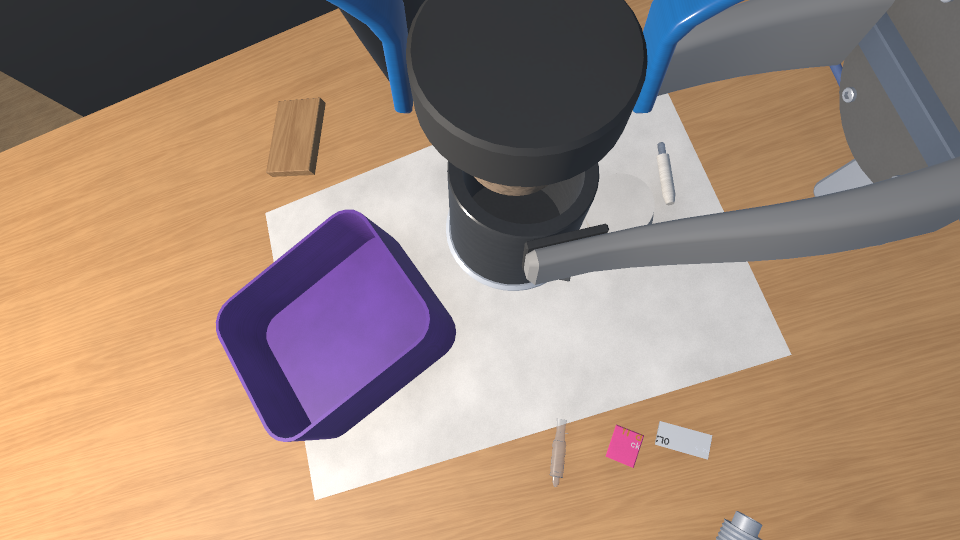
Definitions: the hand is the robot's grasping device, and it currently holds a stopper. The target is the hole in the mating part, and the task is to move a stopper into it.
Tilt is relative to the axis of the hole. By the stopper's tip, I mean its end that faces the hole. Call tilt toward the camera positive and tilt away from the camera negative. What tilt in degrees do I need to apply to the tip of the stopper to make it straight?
+2°
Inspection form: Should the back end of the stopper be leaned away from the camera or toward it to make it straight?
The back end should be leaned 2° away from the camera.
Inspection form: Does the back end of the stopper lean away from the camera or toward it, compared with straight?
The back end leans 2° toward the camera.
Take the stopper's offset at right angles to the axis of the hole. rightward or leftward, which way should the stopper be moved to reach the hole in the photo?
rightward
